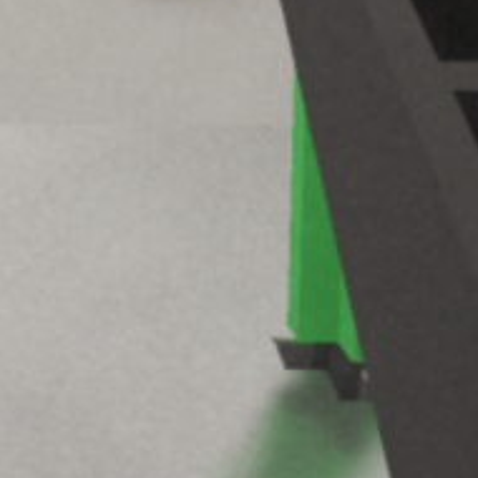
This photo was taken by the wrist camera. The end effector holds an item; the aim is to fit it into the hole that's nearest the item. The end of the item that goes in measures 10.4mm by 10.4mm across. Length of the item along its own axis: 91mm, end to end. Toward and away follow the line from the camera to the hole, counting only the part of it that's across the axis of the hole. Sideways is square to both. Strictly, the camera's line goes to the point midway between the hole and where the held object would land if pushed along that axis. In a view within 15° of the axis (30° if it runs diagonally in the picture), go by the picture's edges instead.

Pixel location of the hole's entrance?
x=339, y=354

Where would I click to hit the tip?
x=348, y=334

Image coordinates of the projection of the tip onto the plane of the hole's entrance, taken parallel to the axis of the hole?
x=342, y=368

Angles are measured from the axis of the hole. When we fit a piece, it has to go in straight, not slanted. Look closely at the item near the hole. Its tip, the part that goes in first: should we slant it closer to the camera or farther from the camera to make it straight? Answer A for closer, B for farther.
B

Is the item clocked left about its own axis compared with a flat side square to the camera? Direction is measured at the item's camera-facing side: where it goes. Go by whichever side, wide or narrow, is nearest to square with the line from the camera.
no

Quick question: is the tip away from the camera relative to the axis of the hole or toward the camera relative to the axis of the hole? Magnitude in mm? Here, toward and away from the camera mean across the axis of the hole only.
toward, 1.6 mm

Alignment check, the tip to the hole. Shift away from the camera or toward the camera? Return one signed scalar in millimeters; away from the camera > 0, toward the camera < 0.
1.6

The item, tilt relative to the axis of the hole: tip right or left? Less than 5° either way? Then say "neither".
right

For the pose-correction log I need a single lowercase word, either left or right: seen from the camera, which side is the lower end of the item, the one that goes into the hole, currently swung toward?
right

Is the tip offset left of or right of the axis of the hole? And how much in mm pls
right, 0.5 mm

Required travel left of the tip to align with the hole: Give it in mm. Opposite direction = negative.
0.5

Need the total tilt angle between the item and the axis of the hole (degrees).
17°
